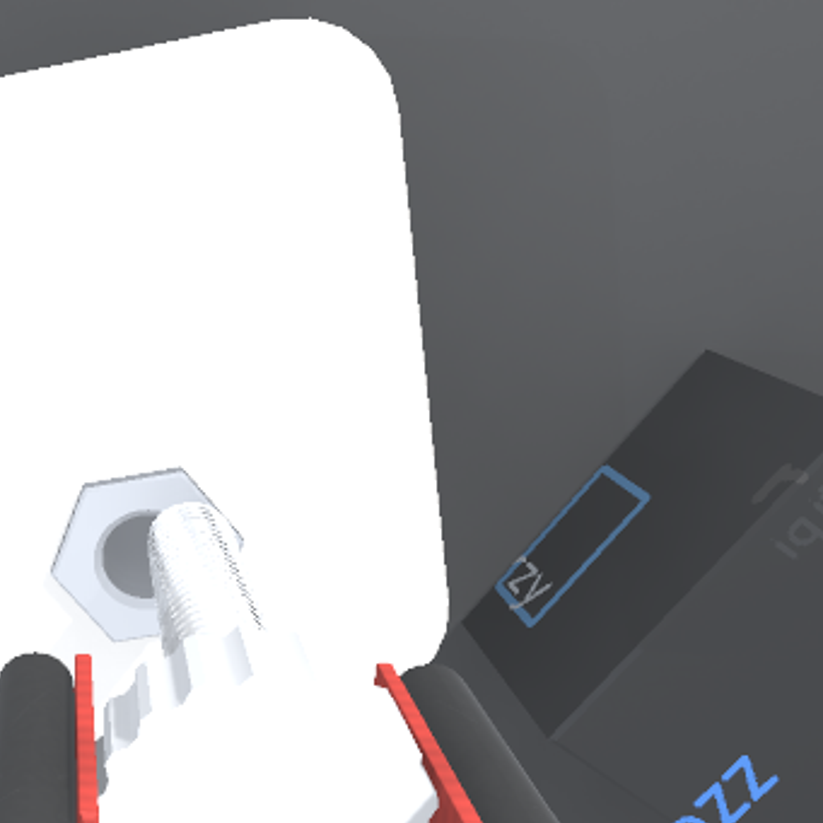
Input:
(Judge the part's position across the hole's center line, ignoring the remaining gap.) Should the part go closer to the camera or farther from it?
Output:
Farther

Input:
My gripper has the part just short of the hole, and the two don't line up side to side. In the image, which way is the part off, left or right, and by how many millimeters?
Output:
Right, 5.2 mm
